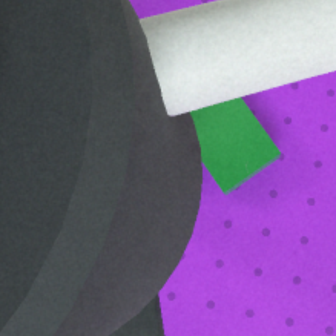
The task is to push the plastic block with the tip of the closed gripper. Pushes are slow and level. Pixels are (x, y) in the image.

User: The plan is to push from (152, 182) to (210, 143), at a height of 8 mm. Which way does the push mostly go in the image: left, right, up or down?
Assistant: right

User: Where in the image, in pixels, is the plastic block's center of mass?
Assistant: (224, 134)

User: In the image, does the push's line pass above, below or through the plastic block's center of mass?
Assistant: Through it

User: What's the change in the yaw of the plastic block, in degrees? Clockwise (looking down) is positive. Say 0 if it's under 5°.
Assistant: 0
